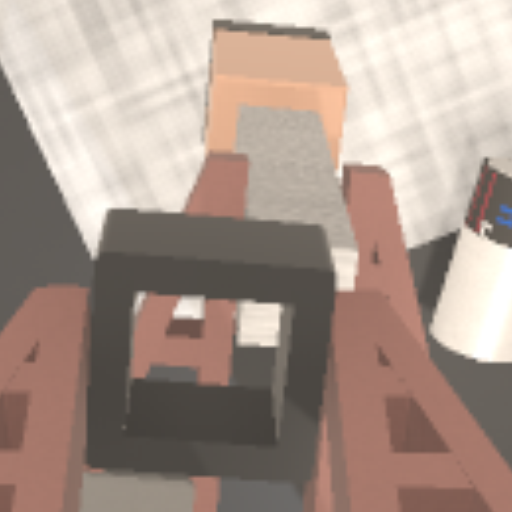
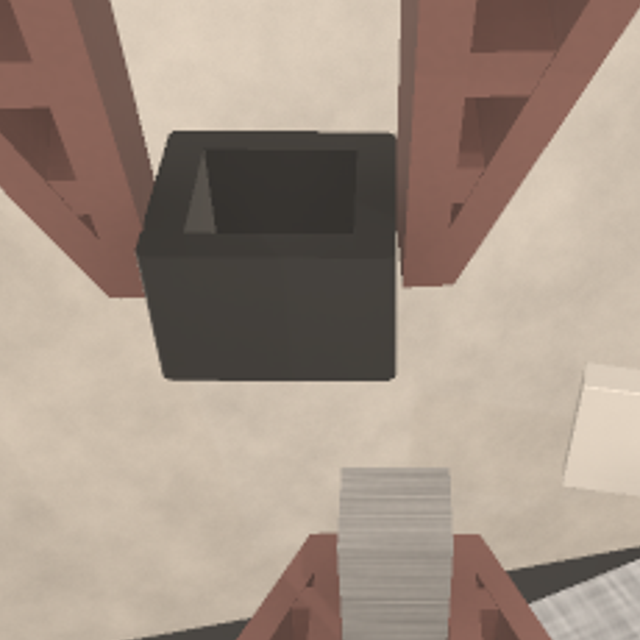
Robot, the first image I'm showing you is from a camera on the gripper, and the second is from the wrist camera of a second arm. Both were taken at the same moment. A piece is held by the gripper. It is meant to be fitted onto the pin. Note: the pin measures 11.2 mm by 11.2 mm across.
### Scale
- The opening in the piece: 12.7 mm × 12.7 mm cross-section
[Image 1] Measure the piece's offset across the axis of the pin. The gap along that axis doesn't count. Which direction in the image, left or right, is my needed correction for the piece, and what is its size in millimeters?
Right, 8.6 mm
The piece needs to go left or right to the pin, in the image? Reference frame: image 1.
Right
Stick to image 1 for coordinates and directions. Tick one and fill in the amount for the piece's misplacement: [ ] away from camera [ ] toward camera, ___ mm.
Toward camera, 6.3 mm
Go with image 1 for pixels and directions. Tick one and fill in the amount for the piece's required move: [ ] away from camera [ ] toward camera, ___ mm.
Away from camera, 6.3 mm
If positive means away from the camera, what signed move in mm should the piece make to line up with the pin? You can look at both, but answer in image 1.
+6.3 mm
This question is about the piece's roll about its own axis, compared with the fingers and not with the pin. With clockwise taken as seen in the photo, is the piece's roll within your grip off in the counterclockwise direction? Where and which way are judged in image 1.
No
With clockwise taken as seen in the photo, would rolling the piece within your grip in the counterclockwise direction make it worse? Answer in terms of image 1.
No
